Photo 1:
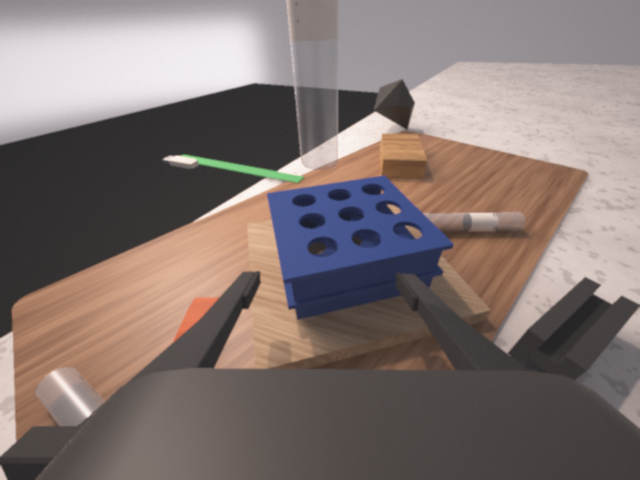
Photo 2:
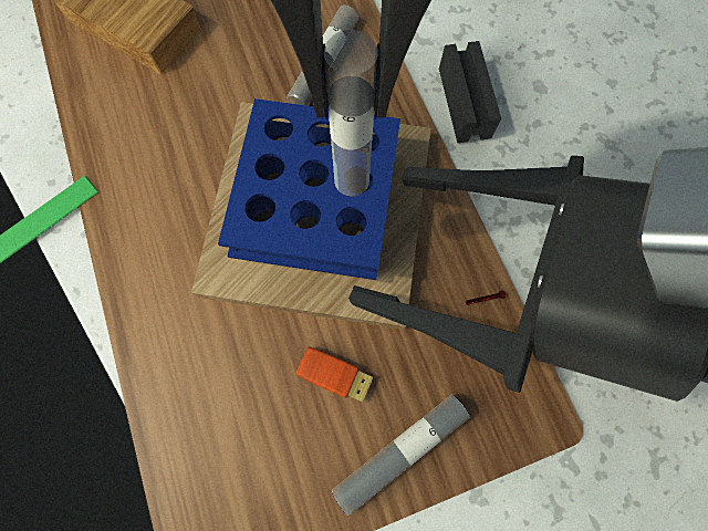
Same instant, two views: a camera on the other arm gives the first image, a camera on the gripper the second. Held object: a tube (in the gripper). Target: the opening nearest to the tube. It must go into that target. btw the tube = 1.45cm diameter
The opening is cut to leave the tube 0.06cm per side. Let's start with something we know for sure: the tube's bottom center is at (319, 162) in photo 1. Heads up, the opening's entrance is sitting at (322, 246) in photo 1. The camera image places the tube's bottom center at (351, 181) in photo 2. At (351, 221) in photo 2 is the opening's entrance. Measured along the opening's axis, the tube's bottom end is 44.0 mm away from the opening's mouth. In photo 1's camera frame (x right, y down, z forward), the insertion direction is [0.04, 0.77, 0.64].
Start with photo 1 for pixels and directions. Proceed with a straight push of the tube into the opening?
Yes. It's lined up and straight, so push it straight in.
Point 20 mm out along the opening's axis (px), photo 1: (321, 213)
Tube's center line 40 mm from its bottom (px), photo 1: (314, 35)
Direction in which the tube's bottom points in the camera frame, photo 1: [0.04, 0.77, 0.63]
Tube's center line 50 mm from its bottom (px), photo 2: (351, 112)
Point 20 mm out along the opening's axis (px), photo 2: (351, 205)
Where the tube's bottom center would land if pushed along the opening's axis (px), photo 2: (351, 220)
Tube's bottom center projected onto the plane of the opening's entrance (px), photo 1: (323, 246)
